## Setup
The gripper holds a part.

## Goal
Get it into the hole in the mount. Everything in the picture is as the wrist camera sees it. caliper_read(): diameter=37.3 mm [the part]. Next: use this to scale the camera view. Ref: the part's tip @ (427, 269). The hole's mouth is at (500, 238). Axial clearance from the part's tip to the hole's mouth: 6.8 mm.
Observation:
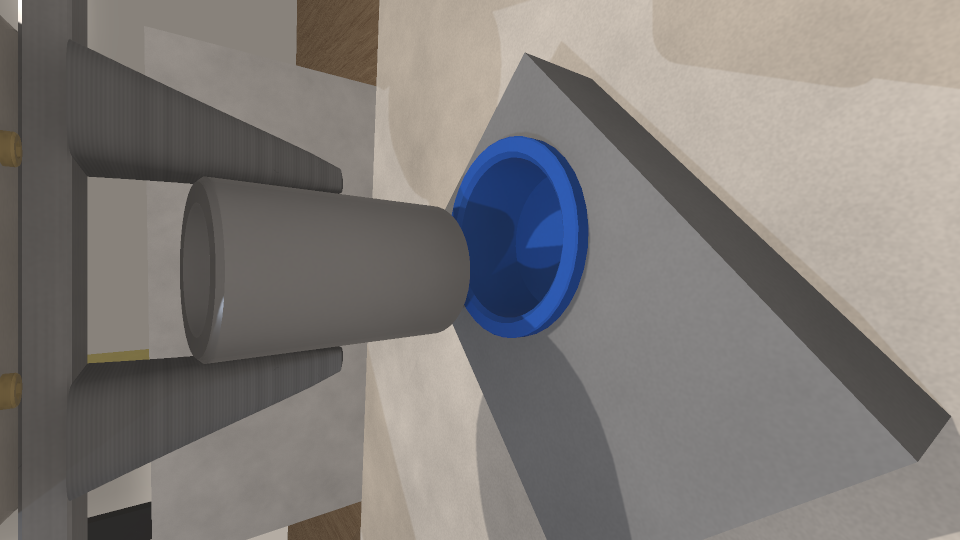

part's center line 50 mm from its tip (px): (235, 270)
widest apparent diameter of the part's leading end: 128 px
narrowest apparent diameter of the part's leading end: 76 px
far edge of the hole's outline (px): (457, 239)
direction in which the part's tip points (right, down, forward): [0.72, 0.00, 0.69]
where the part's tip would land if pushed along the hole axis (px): (447, 269)
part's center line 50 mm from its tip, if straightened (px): (229, 271)
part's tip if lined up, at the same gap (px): (478, 237)
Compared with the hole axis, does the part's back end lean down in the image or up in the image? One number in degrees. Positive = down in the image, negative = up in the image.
-1
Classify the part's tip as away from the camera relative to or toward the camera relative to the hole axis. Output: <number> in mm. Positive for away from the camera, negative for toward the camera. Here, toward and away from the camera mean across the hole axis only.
25.5
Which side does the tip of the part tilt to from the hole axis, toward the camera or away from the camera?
away
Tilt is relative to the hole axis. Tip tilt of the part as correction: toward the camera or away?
As correction, the tip should be tilted 8° toward the camera.
